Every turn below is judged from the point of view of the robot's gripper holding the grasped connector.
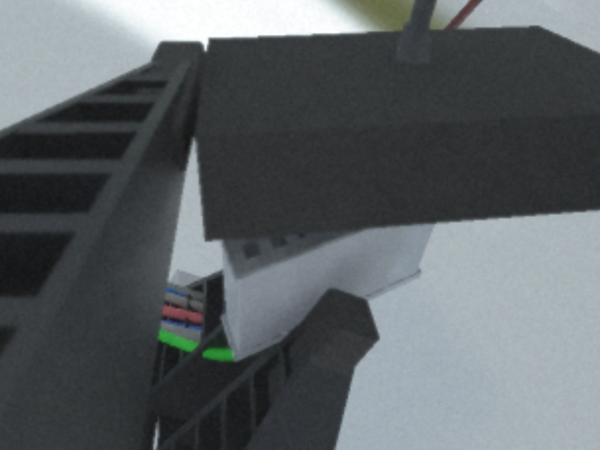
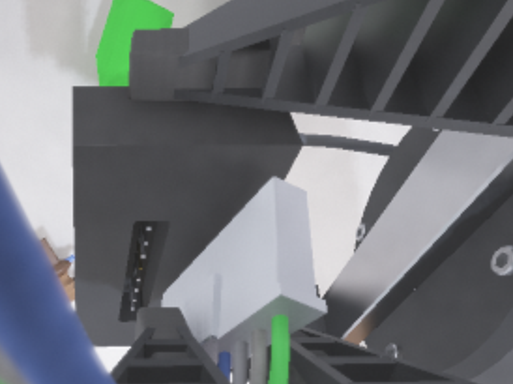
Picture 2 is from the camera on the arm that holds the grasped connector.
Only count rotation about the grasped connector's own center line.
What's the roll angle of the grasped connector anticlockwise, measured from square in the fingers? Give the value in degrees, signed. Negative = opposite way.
-18
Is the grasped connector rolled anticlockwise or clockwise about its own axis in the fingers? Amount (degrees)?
clockwise, 18°
